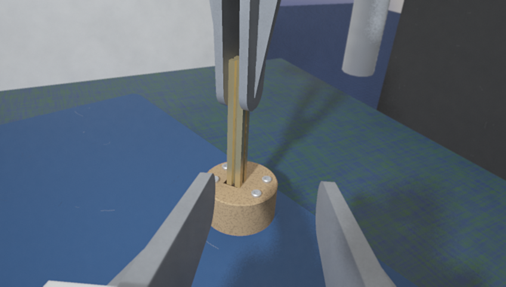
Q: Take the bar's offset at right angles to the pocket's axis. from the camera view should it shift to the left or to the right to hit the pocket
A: to the left
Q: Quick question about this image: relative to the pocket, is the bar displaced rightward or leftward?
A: It's displaced rightward.
